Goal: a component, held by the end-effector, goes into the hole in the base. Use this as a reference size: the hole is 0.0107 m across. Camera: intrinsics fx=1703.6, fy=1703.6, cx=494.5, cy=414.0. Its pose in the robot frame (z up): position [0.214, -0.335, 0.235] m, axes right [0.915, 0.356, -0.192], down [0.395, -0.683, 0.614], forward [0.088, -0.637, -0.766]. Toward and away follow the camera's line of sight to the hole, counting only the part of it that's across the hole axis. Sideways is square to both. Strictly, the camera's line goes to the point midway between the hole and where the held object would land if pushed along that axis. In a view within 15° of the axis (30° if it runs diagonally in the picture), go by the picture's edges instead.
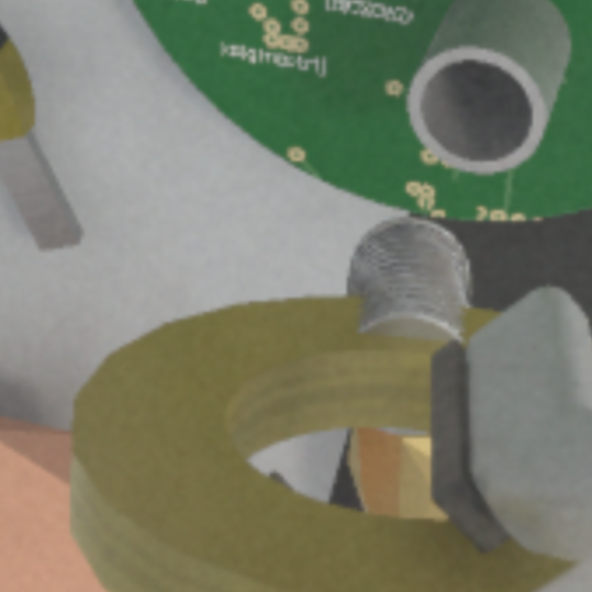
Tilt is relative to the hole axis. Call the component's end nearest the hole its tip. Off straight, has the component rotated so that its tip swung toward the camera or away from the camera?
Away from the camera
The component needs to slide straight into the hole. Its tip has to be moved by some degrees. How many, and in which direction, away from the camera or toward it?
16 degrees, toward the camera.
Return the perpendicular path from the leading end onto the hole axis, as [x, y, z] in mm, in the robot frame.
[0.0, -0.2, 0.0]
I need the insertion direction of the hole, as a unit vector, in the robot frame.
[0.00, 0.00, -1.00]
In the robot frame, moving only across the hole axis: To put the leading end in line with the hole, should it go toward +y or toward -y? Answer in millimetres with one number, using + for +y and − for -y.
-0.2
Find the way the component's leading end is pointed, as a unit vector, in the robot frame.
[-0.13, -0.27, -0.95]
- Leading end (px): (409, 272)
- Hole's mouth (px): (476, 111)
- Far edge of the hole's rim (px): (457, 156)
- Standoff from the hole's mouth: 27.5 mm
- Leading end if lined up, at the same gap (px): (408, 274)
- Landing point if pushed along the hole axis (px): (477, 110)
